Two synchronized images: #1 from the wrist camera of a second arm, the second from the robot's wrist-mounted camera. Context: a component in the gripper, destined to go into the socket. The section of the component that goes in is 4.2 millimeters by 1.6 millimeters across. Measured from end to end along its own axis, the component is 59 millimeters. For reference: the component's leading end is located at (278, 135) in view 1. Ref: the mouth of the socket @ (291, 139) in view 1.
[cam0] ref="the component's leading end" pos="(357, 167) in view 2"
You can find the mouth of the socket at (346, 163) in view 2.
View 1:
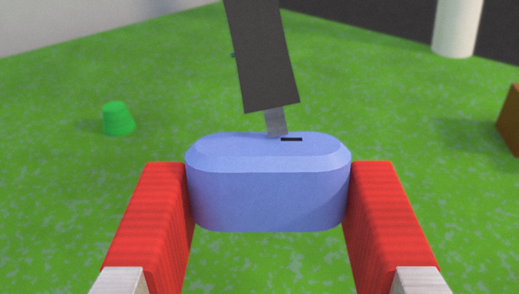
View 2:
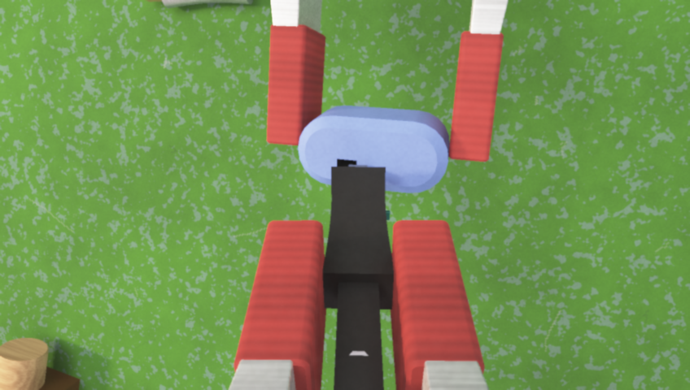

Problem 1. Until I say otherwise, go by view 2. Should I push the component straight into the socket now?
No. Tilt the component's back end 11 degrees left and 14 degrees up in the image, pivoting on its tip. Move the component 2.7 mm left and 0.5 mm up in the image. Then guide it straight in.
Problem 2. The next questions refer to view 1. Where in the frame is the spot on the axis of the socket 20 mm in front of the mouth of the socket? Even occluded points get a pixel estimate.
(293, 40)
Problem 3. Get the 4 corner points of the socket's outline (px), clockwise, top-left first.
(280, 137), (301, 137), (302, 141), (280, 141)
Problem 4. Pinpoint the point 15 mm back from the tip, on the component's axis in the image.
(263, 63)
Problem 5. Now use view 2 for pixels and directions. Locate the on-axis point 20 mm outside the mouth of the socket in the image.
(324, 192)
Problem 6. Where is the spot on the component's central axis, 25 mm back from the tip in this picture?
(358, 237)
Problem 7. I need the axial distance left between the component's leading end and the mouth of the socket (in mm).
0.7
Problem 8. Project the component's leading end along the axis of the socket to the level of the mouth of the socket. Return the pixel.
(358, 166)
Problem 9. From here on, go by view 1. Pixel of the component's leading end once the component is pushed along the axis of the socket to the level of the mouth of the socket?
(278, 138)
